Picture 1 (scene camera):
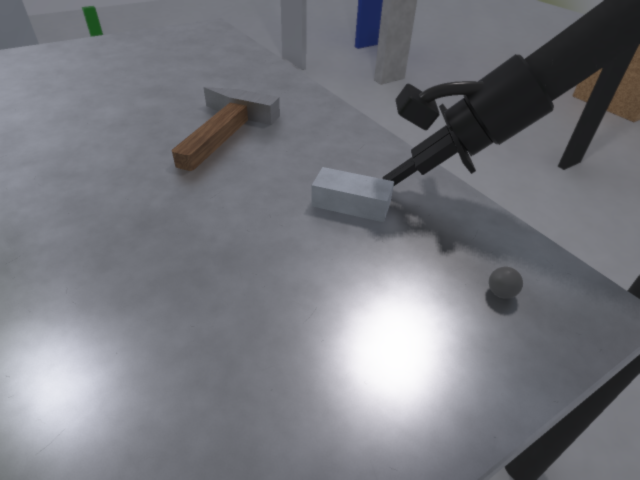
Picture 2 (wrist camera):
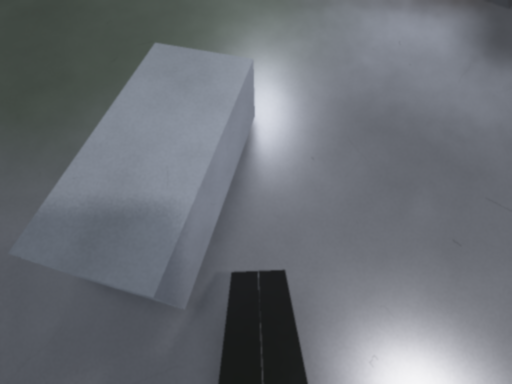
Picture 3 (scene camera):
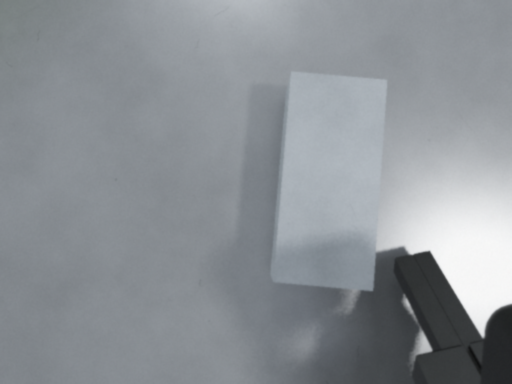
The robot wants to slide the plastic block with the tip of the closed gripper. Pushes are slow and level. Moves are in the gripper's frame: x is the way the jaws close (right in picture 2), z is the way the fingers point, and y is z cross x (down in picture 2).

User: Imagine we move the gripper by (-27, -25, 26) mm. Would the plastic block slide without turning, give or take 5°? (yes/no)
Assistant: no

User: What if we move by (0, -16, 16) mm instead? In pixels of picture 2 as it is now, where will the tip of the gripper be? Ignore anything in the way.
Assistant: (256, 214)

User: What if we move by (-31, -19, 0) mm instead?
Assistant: (151, 231)

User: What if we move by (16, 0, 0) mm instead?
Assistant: (309, 280)
